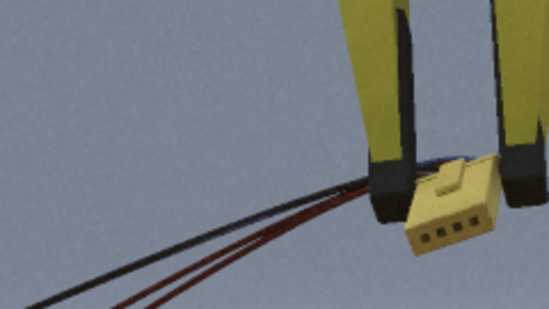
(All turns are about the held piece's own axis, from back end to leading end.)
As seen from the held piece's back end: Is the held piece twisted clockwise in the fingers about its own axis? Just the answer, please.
Yes

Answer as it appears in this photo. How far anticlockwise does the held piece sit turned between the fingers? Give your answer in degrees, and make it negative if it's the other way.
13
